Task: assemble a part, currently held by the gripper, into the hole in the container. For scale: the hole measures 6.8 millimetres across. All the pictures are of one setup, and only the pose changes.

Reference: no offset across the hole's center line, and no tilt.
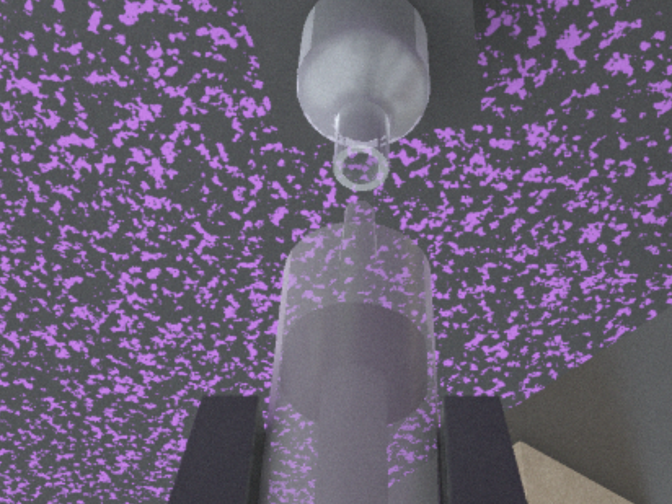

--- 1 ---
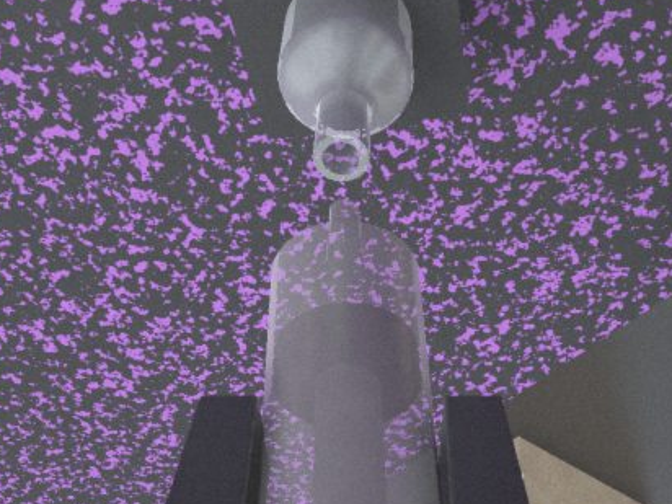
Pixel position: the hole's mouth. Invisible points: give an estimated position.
[341, 158]
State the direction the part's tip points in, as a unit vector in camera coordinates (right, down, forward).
[-0.05, -0.74, 0.67]

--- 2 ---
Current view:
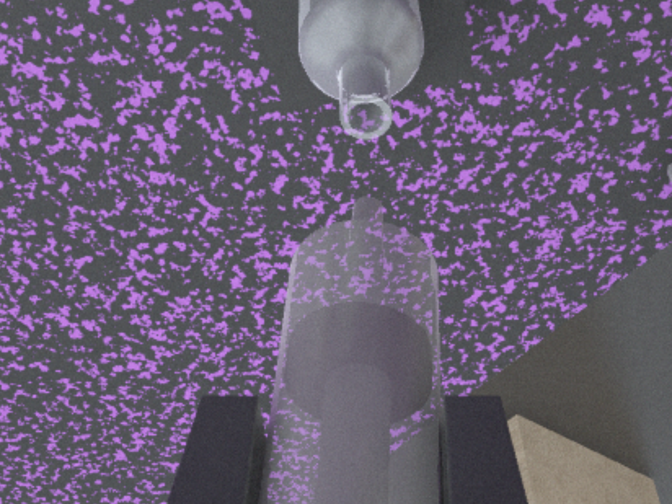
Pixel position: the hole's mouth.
[366, 117]
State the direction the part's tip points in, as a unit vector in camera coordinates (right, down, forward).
[0.02, -0.75, 0.67]
